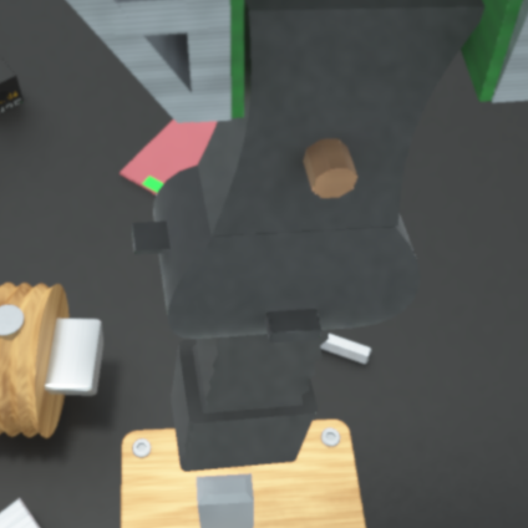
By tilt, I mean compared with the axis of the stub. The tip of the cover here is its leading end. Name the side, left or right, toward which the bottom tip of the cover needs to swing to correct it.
right

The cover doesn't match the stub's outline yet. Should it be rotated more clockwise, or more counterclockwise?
It should be rotated more clockwise.

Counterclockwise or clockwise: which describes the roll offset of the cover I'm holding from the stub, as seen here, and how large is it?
Counterclockwise, 5°.

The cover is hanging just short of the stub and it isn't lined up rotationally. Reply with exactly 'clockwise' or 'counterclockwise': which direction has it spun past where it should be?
counterclockwise

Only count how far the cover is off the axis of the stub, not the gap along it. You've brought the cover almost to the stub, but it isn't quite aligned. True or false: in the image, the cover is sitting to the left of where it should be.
False

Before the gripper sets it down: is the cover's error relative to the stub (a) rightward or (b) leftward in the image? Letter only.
a

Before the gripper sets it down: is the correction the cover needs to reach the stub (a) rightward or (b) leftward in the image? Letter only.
b

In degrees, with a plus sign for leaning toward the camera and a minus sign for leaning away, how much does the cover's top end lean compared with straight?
-2°

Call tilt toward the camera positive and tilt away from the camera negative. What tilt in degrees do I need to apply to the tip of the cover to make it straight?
-2°

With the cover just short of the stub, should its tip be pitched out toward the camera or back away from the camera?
Back away from the camera

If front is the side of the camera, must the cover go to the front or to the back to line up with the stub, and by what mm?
To the back, 1.0 mm.
